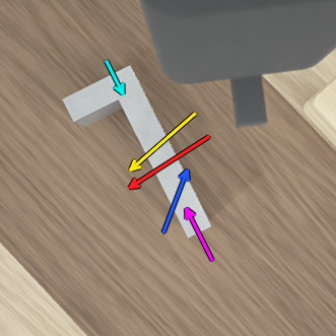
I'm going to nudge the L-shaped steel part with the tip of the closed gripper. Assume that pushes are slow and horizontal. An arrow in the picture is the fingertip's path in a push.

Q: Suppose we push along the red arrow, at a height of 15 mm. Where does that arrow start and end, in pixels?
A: From [208, 136] to [130, 187]

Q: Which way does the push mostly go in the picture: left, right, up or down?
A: left

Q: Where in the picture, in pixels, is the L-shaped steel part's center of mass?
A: [146, 141]

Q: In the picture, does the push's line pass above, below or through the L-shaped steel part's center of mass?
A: Below it

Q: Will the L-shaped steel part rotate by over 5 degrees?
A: Yes.
